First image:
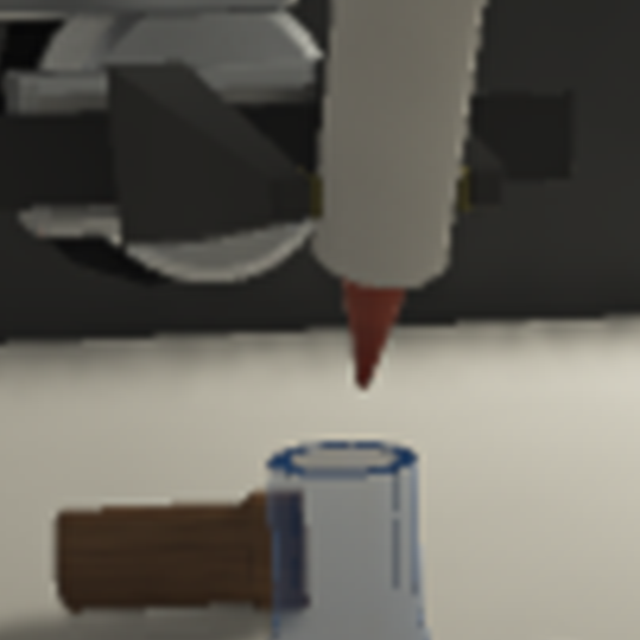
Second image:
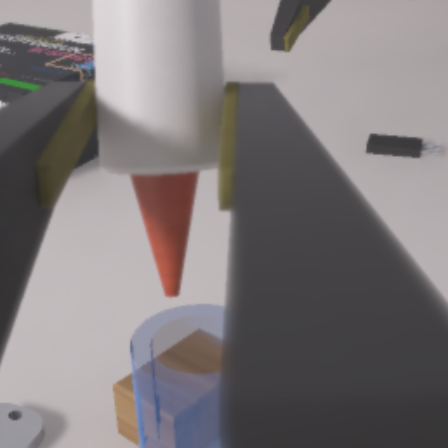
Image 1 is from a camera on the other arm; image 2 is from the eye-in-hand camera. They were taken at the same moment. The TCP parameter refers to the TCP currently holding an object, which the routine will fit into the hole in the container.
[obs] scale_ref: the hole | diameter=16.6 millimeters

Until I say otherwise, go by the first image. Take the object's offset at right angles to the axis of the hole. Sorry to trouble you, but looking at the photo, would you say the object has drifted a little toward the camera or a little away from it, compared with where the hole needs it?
away
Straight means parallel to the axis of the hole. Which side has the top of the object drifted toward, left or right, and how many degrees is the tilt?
Right, 7.8°
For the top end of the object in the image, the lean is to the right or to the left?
right
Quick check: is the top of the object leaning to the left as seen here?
No.
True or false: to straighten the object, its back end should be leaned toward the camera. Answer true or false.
false
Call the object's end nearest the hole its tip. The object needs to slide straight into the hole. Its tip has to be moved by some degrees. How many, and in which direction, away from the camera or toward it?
17.5 degrees, toward the camera.
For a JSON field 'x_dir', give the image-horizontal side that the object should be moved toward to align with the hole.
left
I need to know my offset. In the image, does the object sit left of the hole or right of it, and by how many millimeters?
Right of it, 3.6 mm
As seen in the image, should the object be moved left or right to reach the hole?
Left
